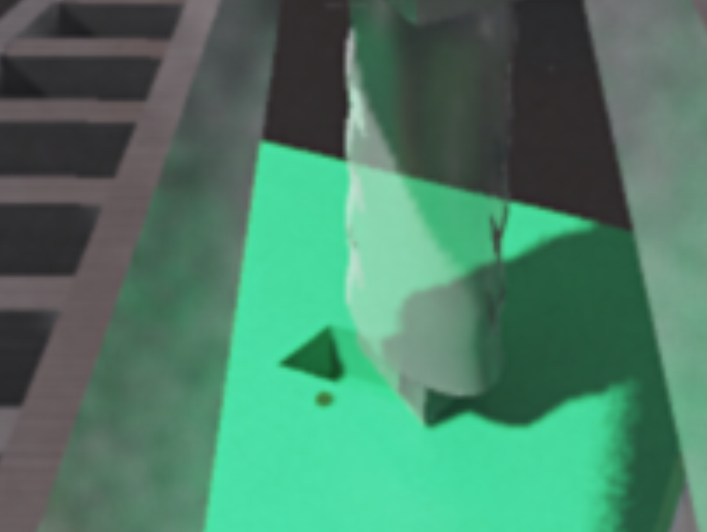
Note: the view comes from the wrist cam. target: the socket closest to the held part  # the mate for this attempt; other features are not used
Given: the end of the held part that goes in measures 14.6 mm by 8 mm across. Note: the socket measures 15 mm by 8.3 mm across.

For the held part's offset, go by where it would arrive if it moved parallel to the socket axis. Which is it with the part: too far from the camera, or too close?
Too close to the camera, 3.1 mm.
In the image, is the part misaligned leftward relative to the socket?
No
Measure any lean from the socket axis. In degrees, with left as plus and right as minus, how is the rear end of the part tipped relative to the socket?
-2°
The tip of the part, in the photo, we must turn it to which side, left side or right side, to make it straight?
right
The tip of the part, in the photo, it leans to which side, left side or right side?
left
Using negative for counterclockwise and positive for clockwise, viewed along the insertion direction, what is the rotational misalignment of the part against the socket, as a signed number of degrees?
+36°
